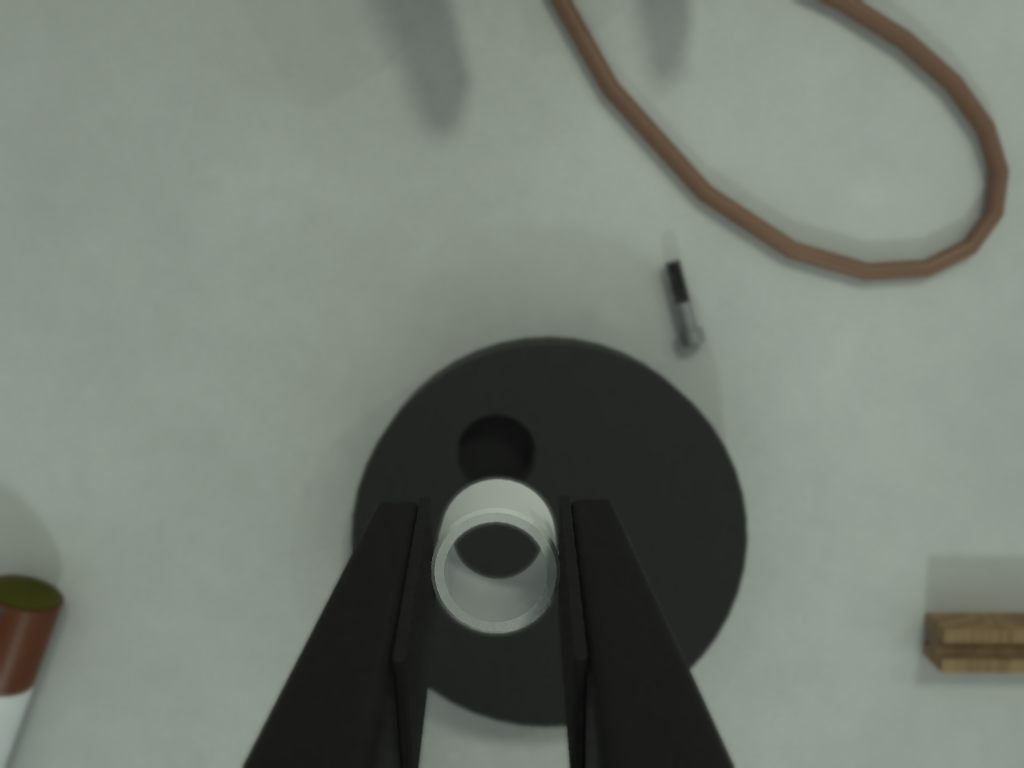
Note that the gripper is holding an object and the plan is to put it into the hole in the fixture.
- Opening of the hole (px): (496, 453)
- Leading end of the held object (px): (497, 534)
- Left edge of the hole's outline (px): (456, 453)
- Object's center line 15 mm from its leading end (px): (495, 567)
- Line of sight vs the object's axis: 15.5°
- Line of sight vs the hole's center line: 12.5°
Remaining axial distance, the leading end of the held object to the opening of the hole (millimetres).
Unclear from nearly end-on: about 77 to 100 mm. A side view would settle it.
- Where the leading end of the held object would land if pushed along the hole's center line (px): (502, 421)
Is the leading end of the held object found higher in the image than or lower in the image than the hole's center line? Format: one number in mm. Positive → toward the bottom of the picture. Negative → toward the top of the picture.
-8
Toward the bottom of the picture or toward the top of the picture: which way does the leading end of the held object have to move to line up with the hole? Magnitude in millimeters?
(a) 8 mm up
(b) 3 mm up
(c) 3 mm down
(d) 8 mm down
d
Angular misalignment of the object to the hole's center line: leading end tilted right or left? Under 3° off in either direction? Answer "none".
none
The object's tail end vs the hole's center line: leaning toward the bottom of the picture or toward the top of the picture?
Up
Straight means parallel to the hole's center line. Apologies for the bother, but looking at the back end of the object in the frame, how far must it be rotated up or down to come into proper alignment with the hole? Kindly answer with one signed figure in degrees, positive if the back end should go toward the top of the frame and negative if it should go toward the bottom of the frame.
-1.7°
